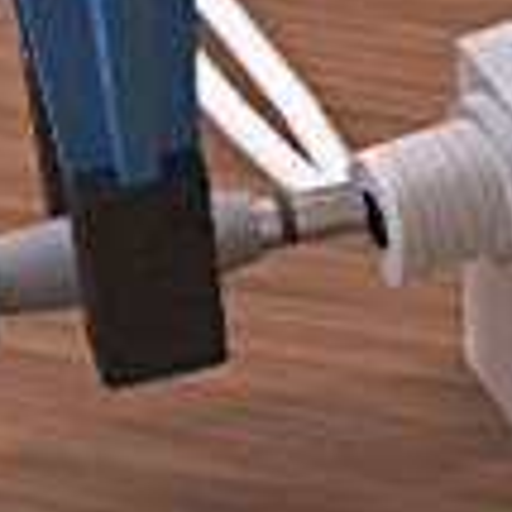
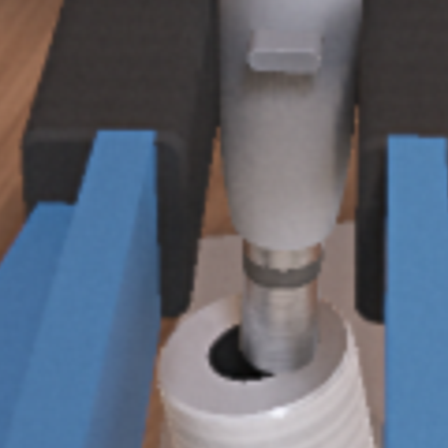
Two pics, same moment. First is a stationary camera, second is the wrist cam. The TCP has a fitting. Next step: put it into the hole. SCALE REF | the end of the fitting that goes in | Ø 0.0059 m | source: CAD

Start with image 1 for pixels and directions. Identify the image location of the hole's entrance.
[375, 220]
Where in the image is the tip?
[361, 204]
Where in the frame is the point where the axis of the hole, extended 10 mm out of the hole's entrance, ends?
[293, 248]
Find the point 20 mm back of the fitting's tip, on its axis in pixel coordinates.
[186, 240]
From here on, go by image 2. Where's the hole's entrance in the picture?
[254, 349]
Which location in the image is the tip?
[279, 348]
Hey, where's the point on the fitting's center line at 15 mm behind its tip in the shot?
[284, 187]
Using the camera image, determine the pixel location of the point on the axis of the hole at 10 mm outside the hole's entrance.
[231, 245]
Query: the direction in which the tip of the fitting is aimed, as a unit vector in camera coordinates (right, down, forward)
[-0.04, 0.90, 0.44]
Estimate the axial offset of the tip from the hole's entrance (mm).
0.7
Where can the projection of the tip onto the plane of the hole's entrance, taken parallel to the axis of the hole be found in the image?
[280, 355]
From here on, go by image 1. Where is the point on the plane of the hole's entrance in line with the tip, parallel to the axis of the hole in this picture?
[366, 203]
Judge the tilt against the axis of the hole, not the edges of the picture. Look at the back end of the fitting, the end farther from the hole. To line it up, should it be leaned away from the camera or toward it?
Toward it
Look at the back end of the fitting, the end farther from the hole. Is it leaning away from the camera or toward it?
Away
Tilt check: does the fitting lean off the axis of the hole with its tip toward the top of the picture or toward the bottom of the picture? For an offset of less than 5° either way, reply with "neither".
down
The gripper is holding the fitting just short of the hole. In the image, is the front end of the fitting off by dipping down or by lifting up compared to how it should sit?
down
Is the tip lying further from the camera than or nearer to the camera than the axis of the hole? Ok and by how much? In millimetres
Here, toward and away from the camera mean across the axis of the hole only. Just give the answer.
0.9 mm further
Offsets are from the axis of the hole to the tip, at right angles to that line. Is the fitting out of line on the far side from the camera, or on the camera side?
On the far side from the camera, 0.9 mm.
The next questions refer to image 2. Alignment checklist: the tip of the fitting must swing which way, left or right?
right
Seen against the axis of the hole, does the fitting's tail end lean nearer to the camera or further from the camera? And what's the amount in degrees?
2° nearer
